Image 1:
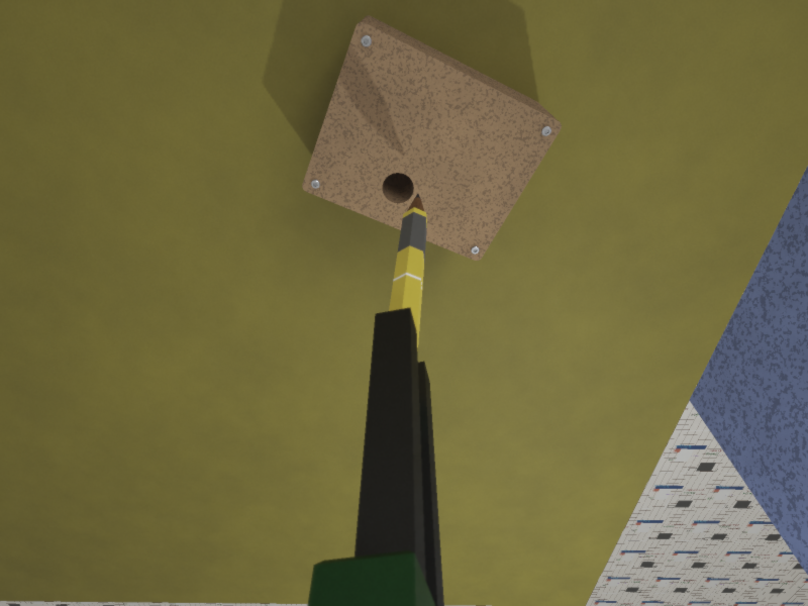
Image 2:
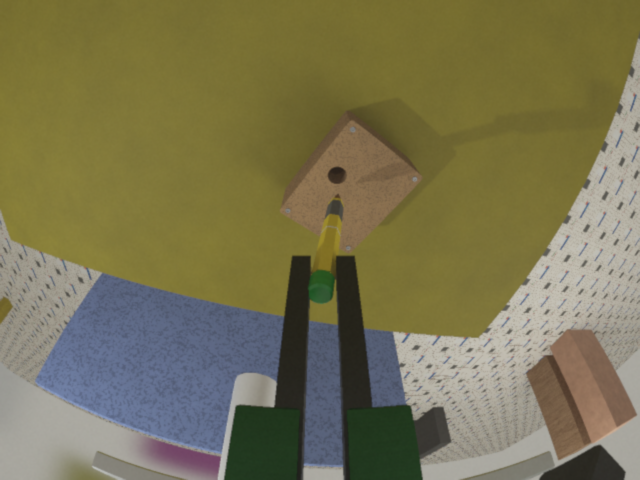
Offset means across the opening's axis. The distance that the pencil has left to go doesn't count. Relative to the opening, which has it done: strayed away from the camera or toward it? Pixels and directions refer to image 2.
away
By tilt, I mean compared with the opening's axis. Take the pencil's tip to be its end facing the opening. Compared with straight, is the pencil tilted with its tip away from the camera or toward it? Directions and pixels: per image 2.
It's tilted with its tip away from the camera.
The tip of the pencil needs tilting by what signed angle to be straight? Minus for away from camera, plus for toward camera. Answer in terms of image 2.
+7°
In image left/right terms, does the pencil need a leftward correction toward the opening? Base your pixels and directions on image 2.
No
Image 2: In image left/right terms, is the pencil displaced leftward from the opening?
Yes
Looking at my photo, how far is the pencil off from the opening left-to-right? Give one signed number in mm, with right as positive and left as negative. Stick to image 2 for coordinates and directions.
-0.8 mm
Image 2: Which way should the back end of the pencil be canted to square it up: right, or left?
It should be canted right.
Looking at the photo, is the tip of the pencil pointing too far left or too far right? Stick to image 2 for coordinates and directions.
It's pointing too far right.
